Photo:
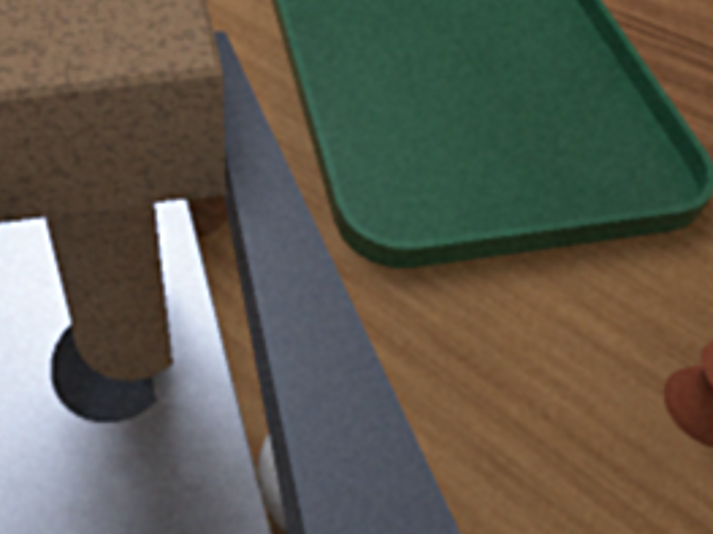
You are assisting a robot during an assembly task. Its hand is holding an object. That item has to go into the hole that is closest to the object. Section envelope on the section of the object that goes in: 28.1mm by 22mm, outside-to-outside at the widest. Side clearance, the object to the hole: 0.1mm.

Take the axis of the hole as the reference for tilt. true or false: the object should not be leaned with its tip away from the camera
false
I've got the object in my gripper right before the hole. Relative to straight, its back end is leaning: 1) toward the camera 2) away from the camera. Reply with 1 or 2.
2
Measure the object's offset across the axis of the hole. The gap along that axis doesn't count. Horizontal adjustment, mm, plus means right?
-6.5 mm
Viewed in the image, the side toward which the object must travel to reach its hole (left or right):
Left
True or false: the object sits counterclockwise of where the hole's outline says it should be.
False.
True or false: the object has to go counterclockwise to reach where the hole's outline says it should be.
True.
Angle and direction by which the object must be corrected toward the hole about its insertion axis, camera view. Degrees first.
5° counterclockwise
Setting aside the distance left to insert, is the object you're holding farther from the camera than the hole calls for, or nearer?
Farther
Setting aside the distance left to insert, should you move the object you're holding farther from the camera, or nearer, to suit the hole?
Nearer
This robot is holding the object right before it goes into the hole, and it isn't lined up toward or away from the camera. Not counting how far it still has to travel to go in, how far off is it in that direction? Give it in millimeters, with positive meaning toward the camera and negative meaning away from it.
-7.3 mm
